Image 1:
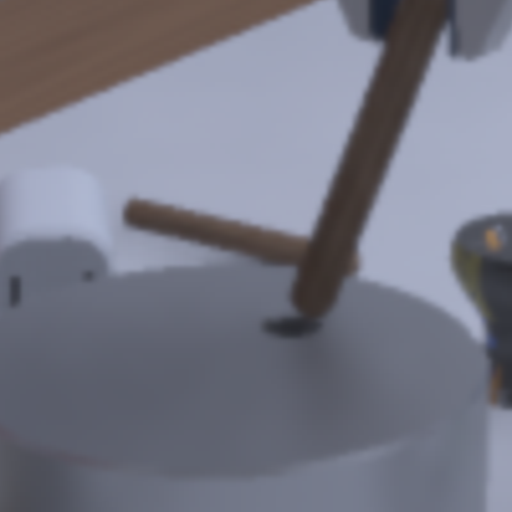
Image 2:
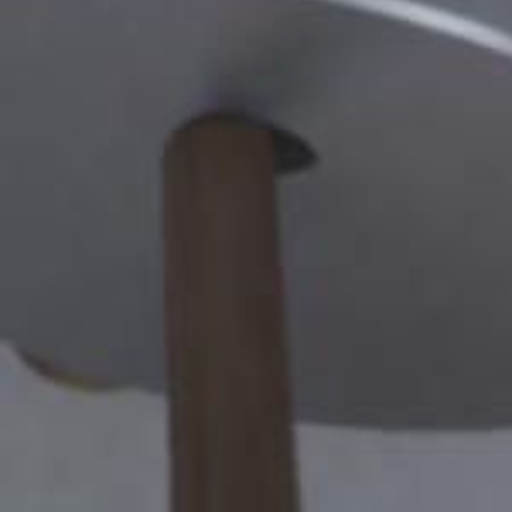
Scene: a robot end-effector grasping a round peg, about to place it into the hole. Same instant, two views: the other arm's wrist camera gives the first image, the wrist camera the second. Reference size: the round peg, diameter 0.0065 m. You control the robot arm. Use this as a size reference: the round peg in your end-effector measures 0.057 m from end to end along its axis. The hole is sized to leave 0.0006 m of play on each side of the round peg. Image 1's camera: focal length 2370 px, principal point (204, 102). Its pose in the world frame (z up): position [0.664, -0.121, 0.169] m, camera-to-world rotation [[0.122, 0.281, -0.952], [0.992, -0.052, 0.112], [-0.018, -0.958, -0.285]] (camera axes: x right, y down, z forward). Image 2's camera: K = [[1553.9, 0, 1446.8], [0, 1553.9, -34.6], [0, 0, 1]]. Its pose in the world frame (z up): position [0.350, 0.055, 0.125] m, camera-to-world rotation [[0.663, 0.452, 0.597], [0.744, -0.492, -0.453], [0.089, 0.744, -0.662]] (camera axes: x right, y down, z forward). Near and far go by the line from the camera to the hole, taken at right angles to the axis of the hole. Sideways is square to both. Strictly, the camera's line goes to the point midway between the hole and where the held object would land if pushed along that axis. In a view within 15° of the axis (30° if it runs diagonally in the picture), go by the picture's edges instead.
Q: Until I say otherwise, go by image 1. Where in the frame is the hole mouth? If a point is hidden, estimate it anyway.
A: (290, 325)

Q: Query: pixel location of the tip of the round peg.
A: (306, 312)

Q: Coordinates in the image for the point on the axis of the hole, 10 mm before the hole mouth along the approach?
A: (290, 256)

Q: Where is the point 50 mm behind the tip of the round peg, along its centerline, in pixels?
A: (423, 10)

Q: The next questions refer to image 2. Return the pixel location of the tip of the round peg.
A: (216, 123)

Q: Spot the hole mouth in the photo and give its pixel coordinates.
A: (253, 150)

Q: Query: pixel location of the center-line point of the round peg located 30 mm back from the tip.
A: (234, 471)

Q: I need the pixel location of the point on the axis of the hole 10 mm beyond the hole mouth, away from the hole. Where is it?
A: (196, 263)

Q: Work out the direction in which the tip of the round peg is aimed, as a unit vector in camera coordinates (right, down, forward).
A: [-0.47, -0.69, 0.55]

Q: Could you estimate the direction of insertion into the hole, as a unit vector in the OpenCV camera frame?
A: [-0.09, -0.74, 0.66]

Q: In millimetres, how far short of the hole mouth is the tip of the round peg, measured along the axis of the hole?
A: 0.5 mm

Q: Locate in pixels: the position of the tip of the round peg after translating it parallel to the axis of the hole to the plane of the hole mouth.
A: (219, 118)

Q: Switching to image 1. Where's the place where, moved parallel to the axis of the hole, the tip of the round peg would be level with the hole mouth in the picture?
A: (306, 315)

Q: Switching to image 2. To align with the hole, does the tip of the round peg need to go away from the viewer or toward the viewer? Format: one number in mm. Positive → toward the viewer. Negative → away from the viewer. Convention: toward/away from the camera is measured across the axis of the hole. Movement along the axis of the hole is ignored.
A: -3.1

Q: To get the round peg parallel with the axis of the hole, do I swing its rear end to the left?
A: Yes

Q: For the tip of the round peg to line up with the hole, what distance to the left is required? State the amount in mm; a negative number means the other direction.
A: -2.9

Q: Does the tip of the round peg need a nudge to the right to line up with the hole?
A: Yes
